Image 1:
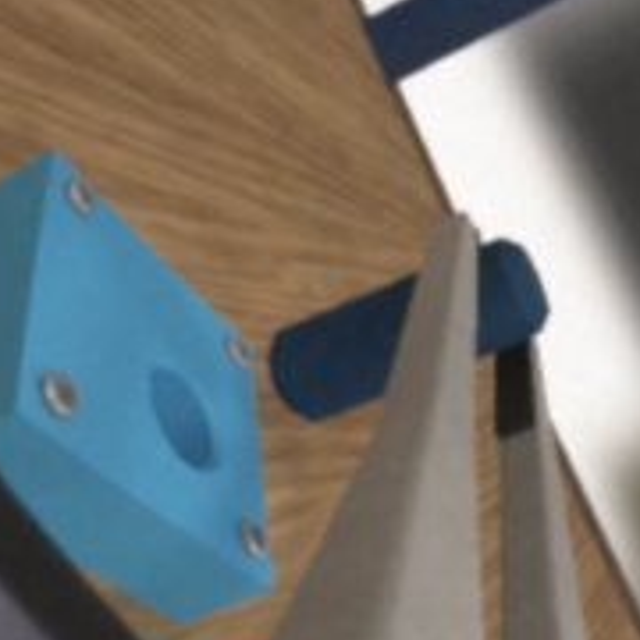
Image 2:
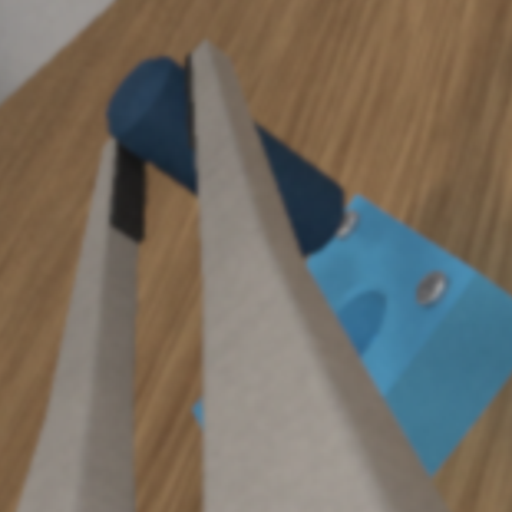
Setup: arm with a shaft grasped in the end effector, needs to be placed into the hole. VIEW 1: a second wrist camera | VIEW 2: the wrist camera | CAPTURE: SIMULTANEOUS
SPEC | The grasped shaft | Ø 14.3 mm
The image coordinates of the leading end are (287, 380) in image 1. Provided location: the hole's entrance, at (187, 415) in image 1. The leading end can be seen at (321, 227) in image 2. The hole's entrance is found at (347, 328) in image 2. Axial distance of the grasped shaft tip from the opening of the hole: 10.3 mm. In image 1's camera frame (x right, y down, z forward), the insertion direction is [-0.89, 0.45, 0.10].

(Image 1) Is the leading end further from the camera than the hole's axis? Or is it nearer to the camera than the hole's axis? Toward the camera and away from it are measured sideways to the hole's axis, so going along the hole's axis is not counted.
further
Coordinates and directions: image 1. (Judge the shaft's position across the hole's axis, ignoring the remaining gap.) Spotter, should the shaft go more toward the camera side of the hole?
Yes
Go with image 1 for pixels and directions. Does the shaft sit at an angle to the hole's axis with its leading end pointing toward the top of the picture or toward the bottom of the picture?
up
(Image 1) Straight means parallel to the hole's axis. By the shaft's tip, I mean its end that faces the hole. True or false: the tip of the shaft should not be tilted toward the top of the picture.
True
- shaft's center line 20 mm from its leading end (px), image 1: (410, 330)
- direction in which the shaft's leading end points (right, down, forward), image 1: [-0.90, 0.40, 0.14]
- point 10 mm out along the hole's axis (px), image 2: (299, 297)
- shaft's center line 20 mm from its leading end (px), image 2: (226, 159)
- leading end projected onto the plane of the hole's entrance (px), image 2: (368, 259)
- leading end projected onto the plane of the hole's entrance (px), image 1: (228, 407)
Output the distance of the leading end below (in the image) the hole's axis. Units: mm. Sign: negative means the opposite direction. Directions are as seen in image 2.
-11
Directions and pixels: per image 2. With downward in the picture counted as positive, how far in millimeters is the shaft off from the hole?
-11 mm
